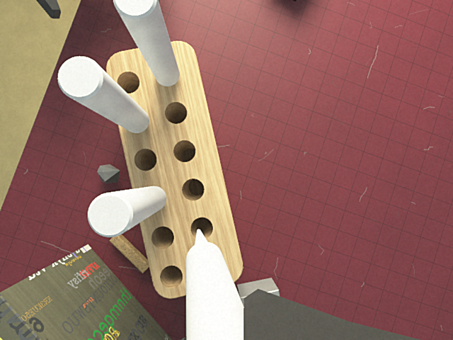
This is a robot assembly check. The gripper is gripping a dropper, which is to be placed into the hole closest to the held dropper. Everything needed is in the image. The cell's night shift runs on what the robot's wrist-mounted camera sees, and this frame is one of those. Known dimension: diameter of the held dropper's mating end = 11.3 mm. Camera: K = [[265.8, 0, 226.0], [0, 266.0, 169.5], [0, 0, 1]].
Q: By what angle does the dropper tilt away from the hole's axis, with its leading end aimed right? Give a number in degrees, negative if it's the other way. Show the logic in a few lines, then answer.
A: Leading end at (198, 230)
50 mm back along its center line: (203, 257)
If it were straight, that would be at (193, 252)
The difference has a component of 10.2 px right
At about 2.13 px/mm, that's 10.2 / 2.13 = 4.8 mm
Its back end leans asin(4.8 / 50) = 6° that way, so its leading end points left
So: -6
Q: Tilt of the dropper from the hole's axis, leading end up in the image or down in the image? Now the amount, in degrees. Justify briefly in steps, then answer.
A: Leading end at (198, 230)
50 mm back along its center line: (203, 257)
If it were straight, that would be at (193, 252)
The difference has a component of 5.3 px down in the image
At about 2.14 px/mm, that's 5.3 / 2.14 = 2.5 mm
Its back end leans asin(2.5 / 50) = 3° that way, so its leading end points up in the image
So: 3 degrees up
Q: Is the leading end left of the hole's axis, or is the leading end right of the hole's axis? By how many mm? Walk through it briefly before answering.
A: Leading end at (198, 230), hole at (201, 228)
Gap along the axis ≈ 5.6 mm
Pushed straight in, it lands at (199, 229)
Its miss has a component of 2.8 px left
Scale that way ≈ 1.48 px/mm
Offset = 2.8 / 1.48 = 1.9 mm
So: 1.9 mm left
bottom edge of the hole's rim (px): (201, 239)
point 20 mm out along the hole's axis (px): (200, 234)
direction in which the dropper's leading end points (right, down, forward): [-0.15, -0.02, 0.99]
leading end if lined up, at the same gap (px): (201, 229)
